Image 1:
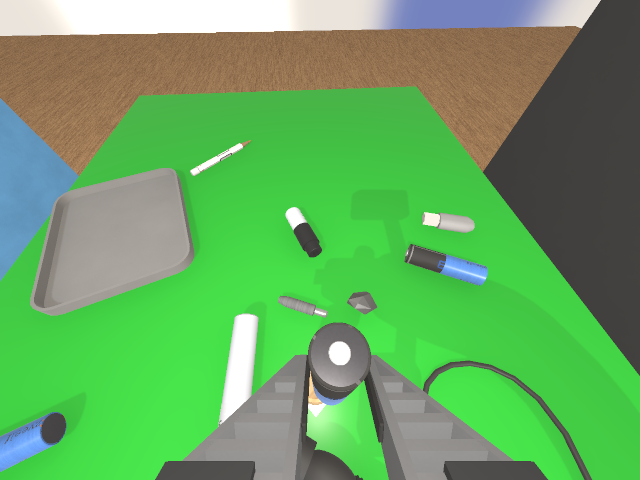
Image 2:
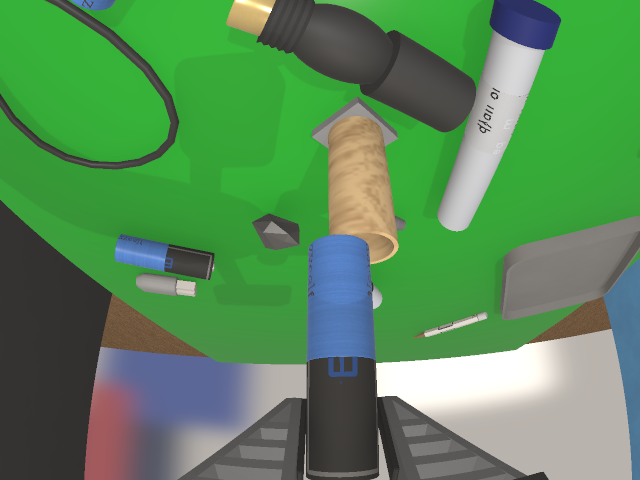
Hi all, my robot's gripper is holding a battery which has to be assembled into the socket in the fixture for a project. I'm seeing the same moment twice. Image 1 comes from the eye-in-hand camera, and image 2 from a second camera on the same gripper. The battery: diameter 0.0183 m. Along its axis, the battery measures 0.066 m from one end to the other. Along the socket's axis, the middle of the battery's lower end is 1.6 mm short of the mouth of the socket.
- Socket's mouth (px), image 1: (315, 377)
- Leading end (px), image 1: (331, 383)
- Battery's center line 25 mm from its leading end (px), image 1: (333, 375)
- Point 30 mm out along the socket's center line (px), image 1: (314, 368)
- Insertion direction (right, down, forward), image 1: [-0.01, 0.59, 0.81]
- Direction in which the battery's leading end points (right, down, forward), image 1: [0.00, 0.61, 0.79]
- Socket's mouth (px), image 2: (363, 249)
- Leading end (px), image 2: (338, 248)
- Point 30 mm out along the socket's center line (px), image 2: (368, 343)
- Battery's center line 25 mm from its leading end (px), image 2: (340, 329)
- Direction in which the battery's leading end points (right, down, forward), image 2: [0.00, -0.87, 0.49]
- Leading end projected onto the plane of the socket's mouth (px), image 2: (338, 244)
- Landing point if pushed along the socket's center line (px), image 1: (331, 383)
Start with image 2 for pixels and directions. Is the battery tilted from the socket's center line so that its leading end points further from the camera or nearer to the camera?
Nearer
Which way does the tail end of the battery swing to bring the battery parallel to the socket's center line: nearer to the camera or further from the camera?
Nearer
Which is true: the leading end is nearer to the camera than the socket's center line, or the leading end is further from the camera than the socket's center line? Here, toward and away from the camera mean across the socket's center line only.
Nearer
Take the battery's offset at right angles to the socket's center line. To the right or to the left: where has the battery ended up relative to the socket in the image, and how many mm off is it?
To the left, 7.7 mm
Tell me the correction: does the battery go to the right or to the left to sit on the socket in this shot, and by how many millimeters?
To the right, 7.7 millimeters
